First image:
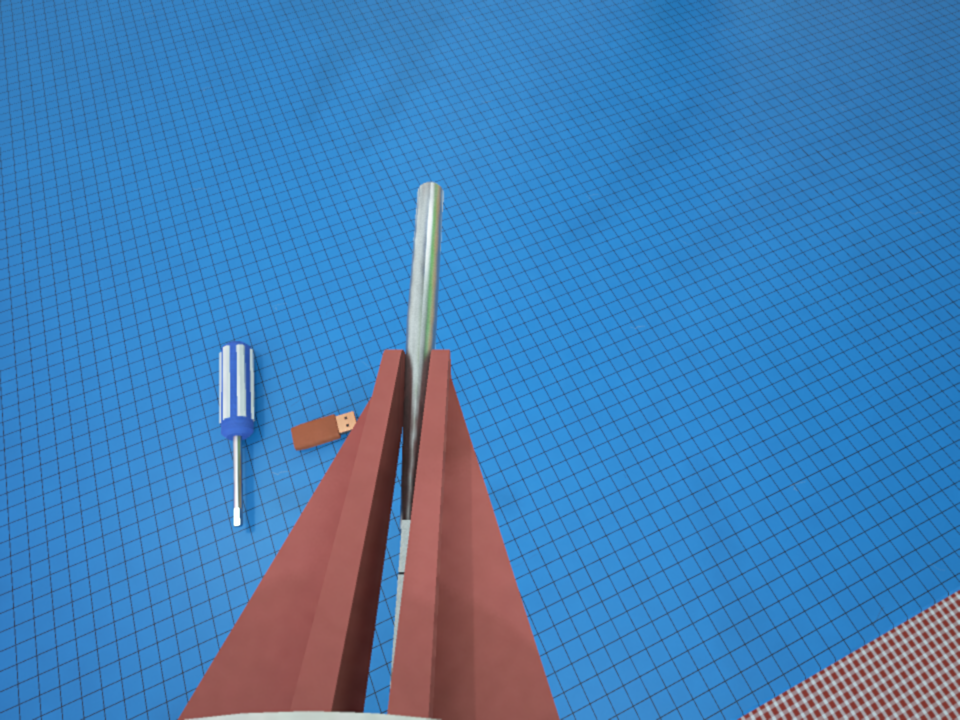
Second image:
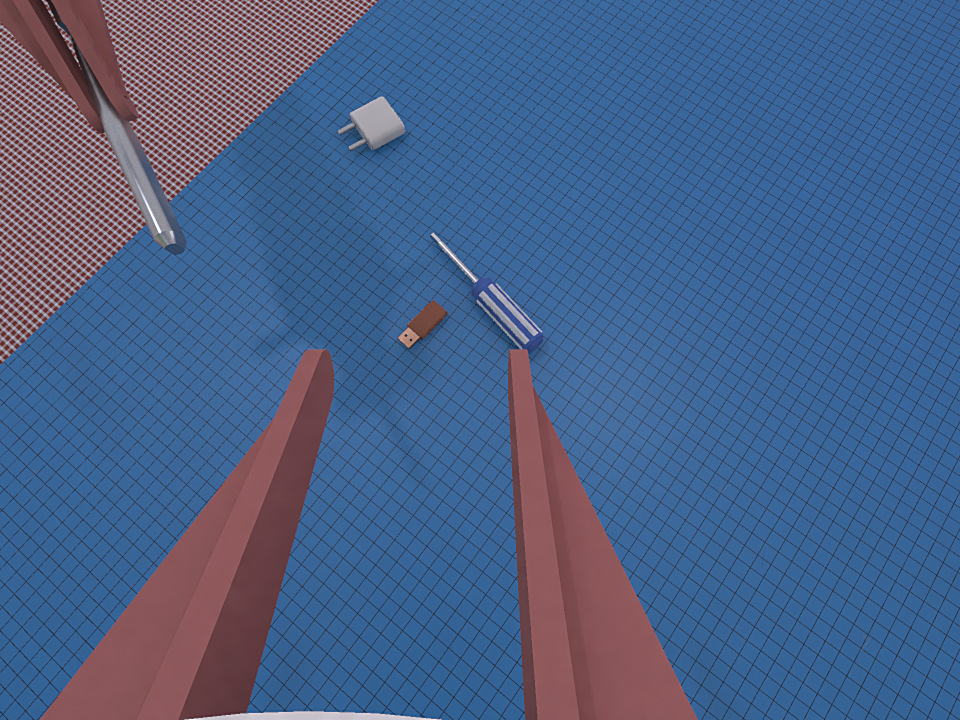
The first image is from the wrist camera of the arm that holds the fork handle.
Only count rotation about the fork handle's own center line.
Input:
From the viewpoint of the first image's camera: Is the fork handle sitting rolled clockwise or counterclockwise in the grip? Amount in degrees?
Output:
5.4° clockwise

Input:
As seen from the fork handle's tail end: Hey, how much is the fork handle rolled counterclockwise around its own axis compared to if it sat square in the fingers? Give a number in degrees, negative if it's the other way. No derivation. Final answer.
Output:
-5.4

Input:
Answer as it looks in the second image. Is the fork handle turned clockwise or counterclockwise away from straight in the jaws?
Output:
Counterclockwise

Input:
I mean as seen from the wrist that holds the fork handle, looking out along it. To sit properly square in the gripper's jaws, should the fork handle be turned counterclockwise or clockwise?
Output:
Counterclockwise
